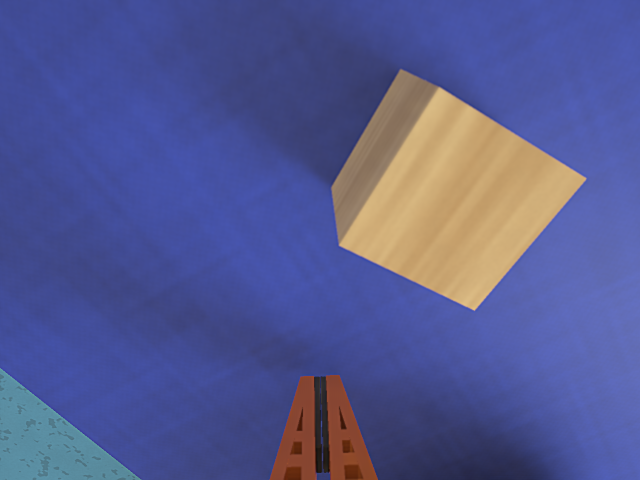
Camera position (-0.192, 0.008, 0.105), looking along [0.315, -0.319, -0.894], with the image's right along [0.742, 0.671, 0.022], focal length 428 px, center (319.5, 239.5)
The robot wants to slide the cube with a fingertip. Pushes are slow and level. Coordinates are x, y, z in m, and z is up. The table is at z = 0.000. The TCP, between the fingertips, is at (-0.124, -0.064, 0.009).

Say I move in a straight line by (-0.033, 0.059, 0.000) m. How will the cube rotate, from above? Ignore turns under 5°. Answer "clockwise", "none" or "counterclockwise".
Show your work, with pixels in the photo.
The push goes from (320, 388) to (383, 181).
In the photo, it goes mostly up.
The center of mass is at (435, 183). Projected to the push's height, it's at (427, 173).
The push's line passes left of the center of mass.
Pushing up, left of the center of mass, turns it clockwise.
Answer: clockwise

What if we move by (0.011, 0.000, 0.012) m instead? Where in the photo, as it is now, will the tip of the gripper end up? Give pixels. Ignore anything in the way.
(348, 437)

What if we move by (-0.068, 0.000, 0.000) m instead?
(121, 258)
